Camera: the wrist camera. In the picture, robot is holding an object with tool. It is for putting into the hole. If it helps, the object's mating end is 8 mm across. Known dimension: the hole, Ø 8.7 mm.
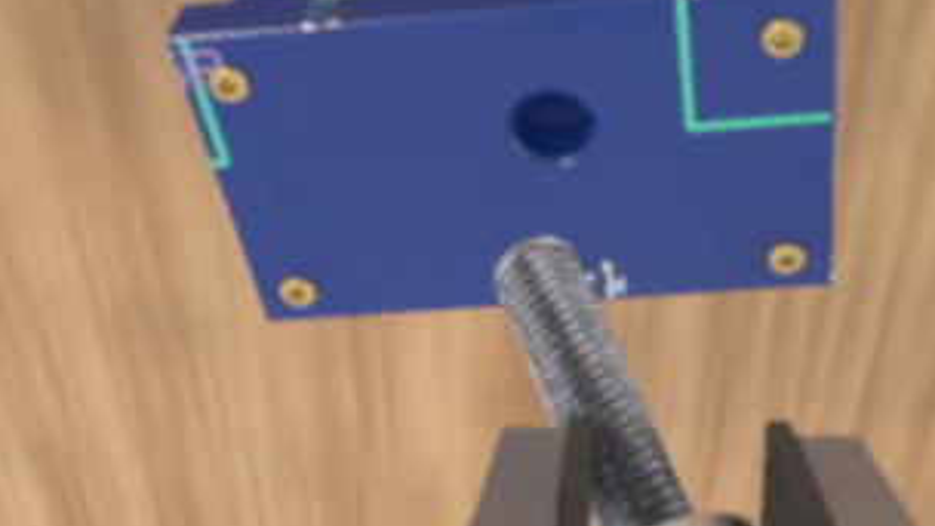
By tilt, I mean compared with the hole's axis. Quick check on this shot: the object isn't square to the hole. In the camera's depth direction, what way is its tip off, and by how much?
Toward the camera, 8°
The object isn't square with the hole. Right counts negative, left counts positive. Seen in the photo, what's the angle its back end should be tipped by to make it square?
23°
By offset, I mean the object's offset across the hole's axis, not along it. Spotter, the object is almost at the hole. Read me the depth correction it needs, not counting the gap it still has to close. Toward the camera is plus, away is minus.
-2.9 mm
